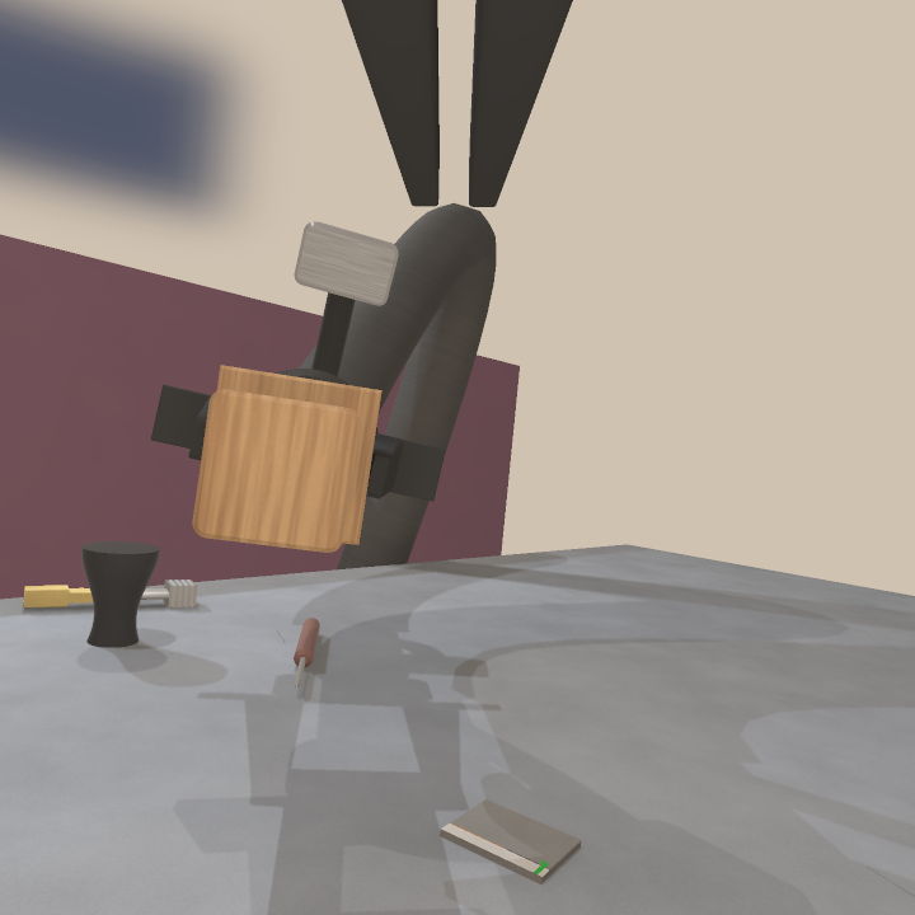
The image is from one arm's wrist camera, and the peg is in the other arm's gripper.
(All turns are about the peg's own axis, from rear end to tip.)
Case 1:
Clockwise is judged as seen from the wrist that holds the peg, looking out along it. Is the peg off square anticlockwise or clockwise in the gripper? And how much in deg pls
clockwise, 4 degrees
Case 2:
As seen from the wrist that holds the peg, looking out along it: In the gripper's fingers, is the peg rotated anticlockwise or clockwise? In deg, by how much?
clockwise, 4 degrees
